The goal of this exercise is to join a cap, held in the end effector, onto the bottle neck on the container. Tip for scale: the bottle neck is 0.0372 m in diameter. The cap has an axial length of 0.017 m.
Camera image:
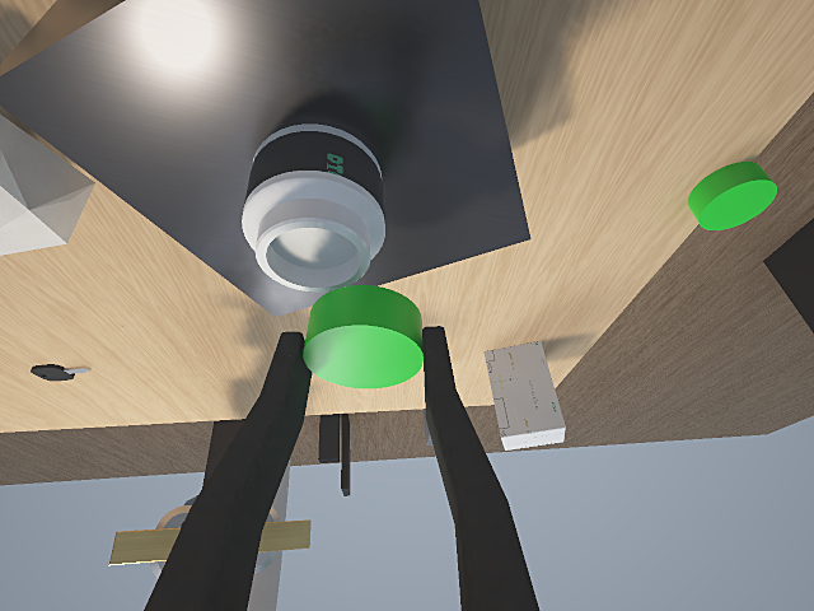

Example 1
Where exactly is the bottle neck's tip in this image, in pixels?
(314, 260)

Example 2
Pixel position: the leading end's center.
(366, 321)

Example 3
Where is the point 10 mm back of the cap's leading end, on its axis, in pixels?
(364, 344)

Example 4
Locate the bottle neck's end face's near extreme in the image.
(311, 221)

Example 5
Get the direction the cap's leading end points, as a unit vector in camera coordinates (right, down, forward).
[-0.01, -0.78, 0.63]

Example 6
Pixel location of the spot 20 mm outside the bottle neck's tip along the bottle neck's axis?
(311, 311)

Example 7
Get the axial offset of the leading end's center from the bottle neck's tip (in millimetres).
9.8

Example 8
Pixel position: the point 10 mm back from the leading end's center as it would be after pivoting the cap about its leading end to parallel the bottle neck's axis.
(367, 345)

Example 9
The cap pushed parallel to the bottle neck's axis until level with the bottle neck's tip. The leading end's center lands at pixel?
(365, 299)

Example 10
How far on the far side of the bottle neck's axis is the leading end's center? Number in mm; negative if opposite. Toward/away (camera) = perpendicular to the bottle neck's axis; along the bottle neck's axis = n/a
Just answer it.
22.4

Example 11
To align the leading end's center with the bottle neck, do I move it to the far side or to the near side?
Near side

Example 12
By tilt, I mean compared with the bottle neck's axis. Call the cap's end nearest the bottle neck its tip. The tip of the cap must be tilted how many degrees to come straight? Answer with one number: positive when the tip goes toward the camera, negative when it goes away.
+5°

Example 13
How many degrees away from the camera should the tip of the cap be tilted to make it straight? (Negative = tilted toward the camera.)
-5°

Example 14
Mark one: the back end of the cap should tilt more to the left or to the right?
right

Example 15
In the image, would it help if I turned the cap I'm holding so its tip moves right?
No

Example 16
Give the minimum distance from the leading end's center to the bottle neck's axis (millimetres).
28.8
